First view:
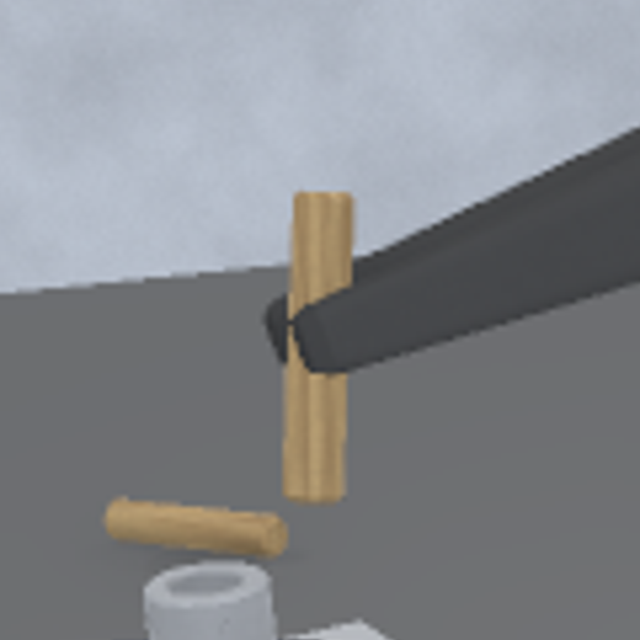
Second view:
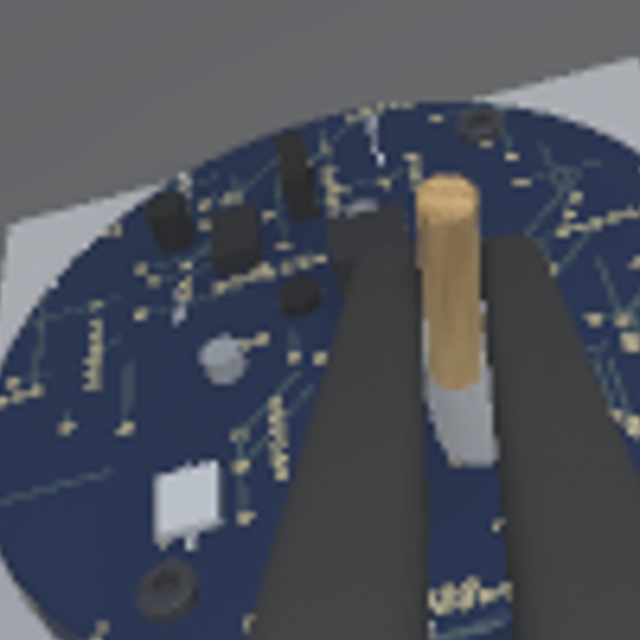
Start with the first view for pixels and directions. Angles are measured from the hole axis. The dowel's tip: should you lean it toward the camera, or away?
away

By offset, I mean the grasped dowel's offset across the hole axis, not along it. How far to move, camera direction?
2 mm toward the camera.

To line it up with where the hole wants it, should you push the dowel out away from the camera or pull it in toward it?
Pull in

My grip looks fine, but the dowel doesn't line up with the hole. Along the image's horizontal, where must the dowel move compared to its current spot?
To the left of it.

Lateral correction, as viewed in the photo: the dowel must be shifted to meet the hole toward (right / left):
Left

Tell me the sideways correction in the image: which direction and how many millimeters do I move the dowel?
Left, 11 mm

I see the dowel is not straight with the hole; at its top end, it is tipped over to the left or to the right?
It is tipped to the right.

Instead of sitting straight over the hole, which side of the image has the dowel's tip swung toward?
Left
